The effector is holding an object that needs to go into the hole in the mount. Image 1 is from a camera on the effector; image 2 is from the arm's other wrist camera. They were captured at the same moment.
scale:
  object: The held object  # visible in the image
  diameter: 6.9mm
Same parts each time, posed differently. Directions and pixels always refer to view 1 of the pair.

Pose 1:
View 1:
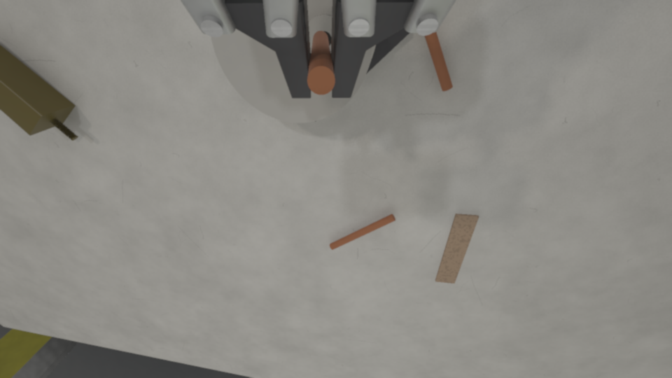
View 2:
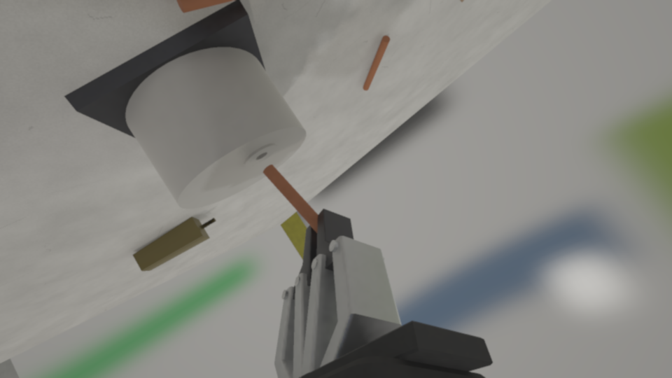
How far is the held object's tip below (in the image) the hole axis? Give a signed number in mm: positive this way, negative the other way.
-1.3
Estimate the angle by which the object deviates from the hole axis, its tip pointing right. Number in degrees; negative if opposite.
-13
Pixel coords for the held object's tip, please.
(320, 39)
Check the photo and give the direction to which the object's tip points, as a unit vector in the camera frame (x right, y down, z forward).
[-0.02, -0.59, 0.81]

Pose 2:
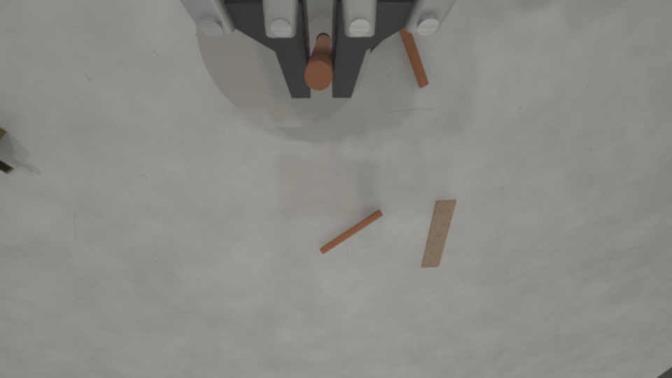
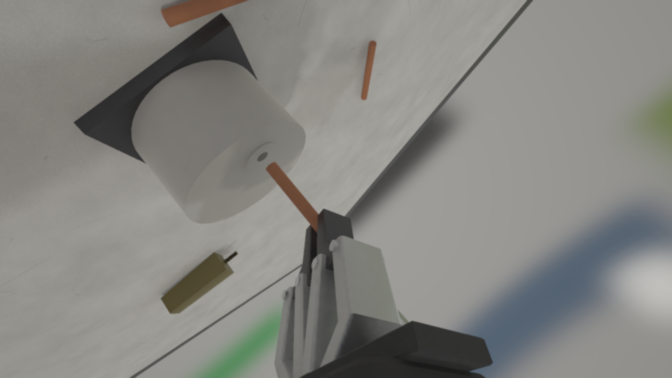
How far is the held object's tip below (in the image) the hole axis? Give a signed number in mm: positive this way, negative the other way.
0.0
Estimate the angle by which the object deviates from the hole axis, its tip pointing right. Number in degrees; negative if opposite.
2
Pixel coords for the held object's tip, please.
(323, 43)
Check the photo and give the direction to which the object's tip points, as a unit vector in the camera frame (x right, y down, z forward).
[0.01, -0.56, 0.83]

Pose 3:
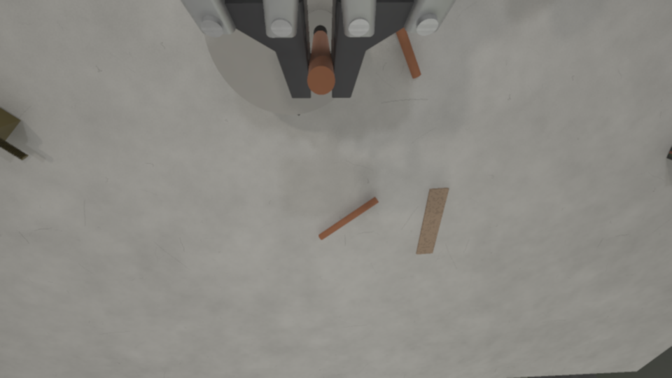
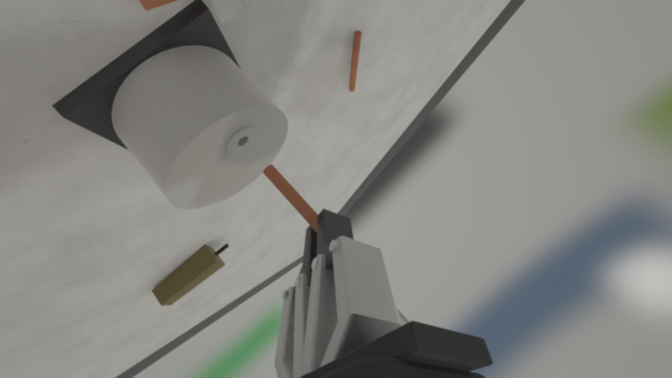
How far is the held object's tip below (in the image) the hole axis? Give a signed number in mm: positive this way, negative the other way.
0.0
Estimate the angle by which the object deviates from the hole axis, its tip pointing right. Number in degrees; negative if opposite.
0
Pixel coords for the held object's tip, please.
(320, 39)
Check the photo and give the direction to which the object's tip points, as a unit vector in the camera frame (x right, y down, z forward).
[-0.02, -0.59, 0.81]

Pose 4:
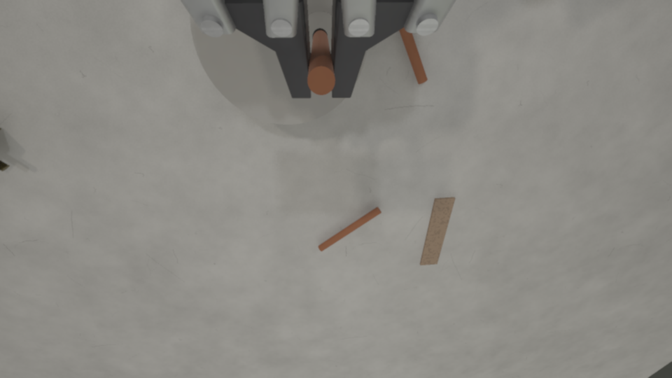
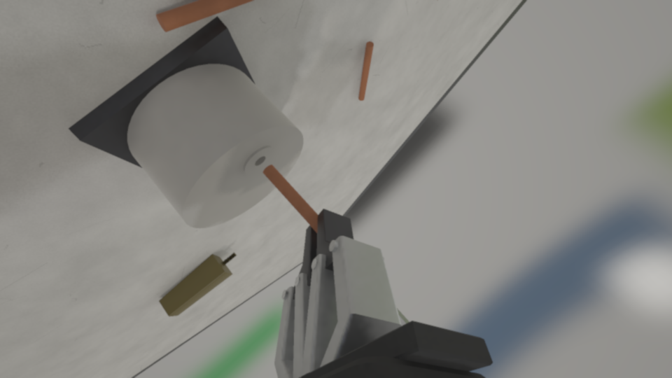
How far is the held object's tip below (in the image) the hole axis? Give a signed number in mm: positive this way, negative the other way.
0.0
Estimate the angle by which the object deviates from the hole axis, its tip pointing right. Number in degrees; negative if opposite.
0
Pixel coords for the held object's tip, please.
(320, 39)
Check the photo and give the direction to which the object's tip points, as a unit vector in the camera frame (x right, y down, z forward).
[-0.02, -0.59, 0.80]

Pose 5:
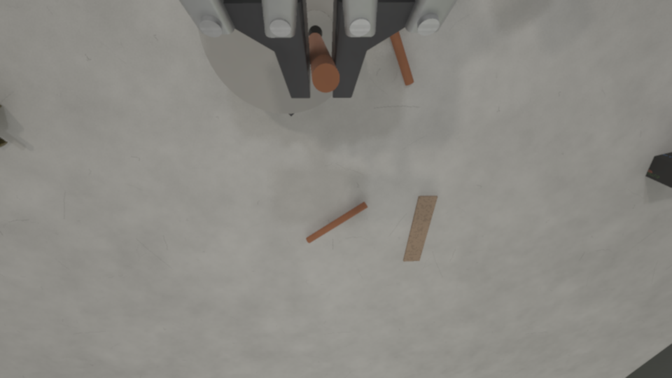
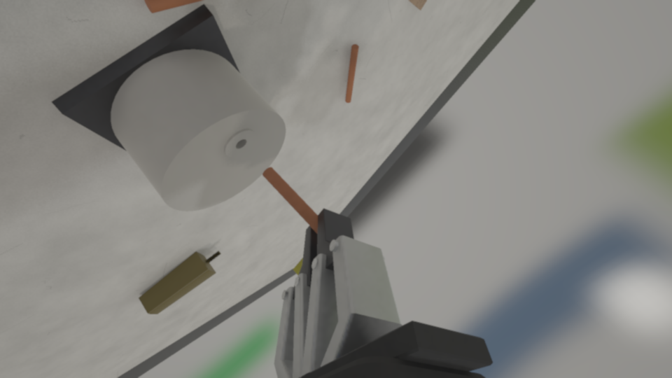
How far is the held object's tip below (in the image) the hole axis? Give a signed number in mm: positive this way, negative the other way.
1.2
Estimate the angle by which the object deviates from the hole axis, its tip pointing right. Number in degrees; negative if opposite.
-3
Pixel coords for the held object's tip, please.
(315, 41)
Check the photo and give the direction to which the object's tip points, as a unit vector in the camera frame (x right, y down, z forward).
[-0.07, -0.57, 0.82]
